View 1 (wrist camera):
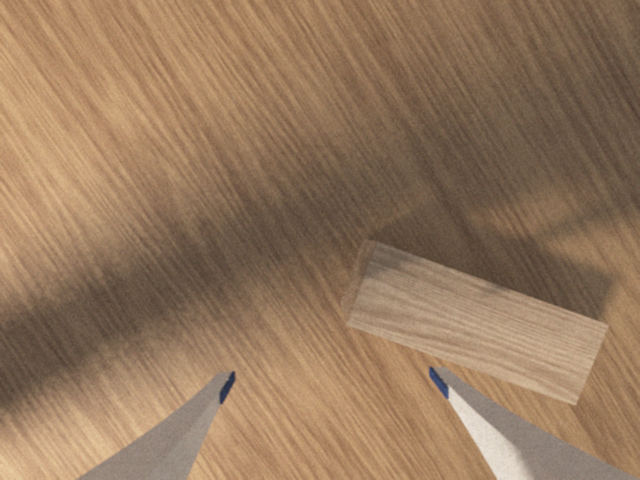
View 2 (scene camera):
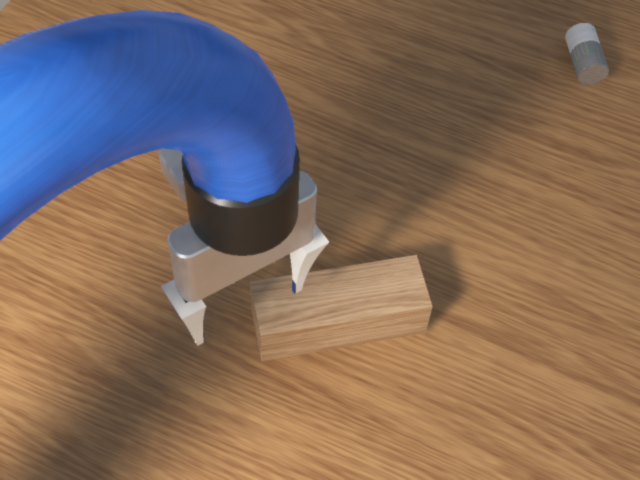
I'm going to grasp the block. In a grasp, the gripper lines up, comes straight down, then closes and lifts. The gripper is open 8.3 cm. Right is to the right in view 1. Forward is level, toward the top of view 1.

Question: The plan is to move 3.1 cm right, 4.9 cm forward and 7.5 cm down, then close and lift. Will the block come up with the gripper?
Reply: No

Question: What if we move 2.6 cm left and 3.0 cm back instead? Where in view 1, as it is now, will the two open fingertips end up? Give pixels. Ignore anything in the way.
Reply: (177, 442) and (367, 438)

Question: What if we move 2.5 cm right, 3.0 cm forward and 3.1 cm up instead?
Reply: (285, 335) and (549, 329)

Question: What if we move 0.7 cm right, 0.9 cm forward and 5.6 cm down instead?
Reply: (272, 313) and (403, 310)

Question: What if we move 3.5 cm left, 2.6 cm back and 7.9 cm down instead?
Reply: (220, 350) and (335, 348)

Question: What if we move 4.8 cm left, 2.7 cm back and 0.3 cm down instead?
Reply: (130, 431) and (316, 427)

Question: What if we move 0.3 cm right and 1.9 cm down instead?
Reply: (252, 355) and (419, 351)

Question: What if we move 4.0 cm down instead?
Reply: (256, 337) and (400, 334)

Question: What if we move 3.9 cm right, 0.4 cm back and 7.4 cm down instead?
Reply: (323, 323) and (441, 321)
